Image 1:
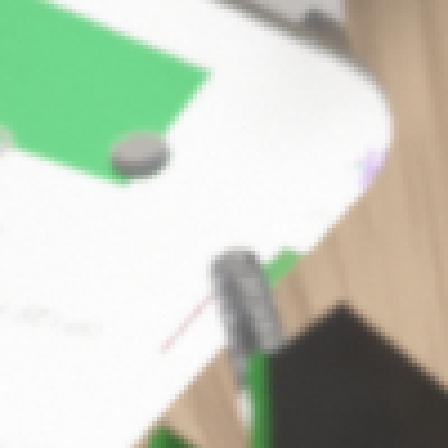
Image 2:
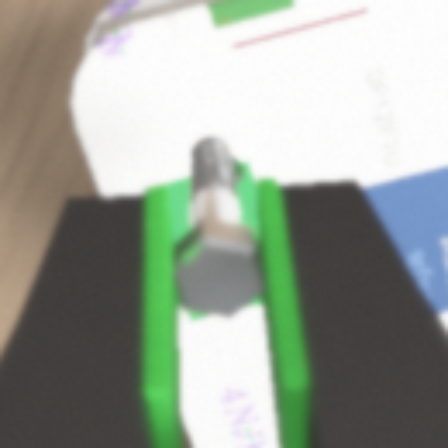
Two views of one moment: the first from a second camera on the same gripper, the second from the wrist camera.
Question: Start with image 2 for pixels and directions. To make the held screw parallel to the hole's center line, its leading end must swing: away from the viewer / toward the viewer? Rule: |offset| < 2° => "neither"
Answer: neither

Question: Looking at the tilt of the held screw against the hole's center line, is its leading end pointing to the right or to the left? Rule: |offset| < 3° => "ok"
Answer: ok

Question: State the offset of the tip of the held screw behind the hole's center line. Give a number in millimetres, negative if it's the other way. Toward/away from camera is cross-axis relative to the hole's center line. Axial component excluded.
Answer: -5.7
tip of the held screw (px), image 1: [233, 264]
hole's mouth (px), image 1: [141, 157]
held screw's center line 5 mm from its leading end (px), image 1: [249, 320]
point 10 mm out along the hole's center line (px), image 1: [167, 263]
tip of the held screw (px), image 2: [210, 153]
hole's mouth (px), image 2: [222, 172]
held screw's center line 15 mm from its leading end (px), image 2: [215, 232]
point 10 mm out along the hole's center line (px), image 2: [226, 218]
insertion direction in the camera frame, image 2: [-0.04, -0.42, 0.91]
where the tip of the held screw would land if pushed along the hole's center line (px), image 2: [208, 120]
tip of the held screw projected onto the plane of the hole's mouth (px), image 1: [210, 184]
